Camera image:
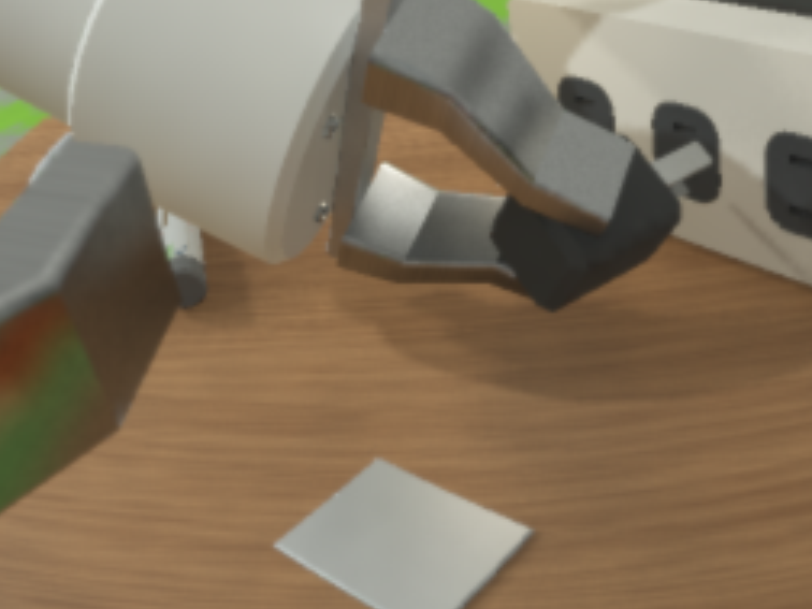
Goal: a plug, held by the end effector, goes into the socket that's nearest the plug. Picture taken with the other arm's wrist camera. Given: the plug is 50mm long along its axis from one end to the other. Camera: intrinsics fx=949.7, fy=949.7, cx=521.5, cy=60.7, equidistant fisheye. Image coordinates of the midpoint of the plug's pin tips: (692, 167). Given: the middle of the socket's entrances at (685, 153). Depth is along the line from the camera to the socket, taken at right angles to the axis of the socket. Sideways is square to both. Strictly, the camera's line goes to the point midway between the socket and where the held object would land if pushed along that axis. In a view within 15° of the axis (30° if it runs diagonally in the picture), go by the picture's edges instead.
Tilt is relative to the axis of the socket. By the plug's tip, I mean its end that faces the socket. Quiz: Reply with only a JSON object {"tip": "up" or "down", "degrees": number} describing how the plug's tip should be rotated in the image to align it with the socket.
{"tip": "up", "degrees": 3}
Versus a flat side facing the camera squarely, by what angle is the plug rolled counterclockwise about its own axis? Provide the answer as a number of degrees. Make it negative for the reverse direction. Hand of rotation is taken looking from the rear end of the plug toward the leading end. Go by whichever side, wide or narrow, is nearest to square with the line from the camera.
+18
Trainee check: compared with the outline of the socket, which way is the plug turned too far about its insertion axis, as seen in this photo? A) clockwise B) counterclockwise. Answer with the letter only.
A
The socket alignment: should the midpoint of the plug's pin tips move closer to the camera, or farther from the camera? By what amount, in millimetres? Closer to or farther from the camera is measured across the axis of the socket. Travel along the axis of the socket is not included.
5.3 mm farther
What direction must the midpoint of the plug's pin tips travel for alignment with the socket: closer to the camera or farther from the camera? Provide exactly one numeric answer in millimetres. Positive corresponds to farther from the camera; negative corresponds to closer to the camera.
+5.3
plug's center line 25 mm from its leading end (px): (616, 206)
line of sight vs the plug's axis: 48°
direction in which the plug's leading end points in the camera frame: [0.77, -0.27, 0.57]
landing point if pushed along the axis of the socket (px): (706, 158)
